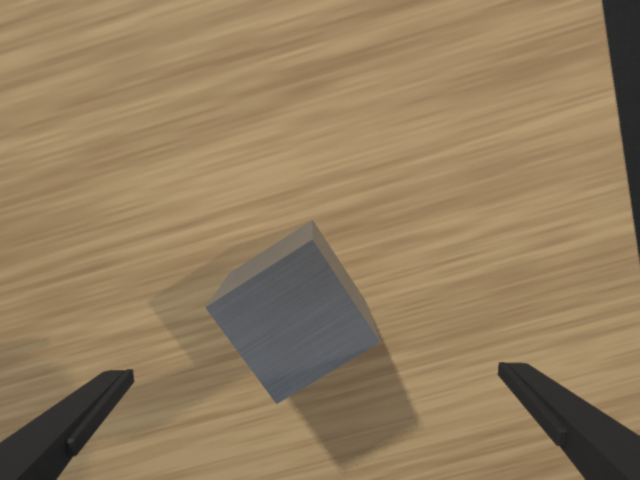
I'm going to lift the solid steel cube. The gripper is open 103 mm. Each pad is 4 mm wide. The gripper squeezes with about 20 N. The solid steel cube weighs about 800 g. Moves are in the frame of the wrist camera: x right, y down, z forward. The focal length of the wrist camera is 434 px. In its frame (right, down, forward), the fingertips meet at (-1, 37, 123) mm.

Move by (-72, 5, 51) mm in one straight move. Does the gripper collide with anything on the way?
Yes.
